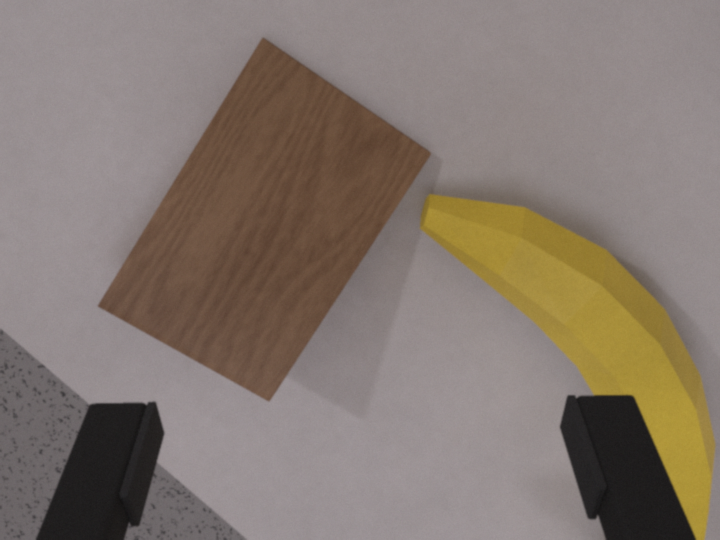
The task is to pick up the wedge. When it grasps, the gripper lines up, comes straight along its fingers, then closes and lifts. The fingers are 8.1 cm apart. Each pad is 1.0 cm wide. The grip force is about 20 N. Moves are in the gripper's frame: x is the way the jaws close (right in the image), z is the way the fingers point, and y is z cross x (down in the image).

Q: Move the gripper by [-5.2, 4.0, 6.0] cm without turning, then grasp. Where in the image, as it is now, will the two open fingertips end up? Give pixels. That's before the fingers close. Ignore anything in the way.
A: [55, 358] and [321, 354]

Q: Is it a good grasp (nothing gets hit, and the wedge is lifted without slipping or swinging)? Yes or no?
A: No

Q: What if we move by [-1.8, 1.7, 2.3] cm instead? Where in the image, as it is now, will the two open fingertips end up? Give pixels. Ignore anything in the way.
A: [119, 393] and [453, 387]

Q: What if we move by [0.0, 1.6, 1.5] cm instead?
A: [188, 413] and [535, 407]

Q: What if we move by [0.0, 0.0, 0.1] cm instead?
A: [161, 413] and [561, 406]

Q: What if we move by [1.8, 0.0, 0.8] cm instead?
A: [256, 386] and [640, 380]

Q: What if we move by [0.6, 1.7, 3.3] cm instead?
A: [226, 361] and [545, 356]

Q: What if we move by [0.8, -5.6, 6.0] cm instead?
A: [209, 38] and [574, 32]
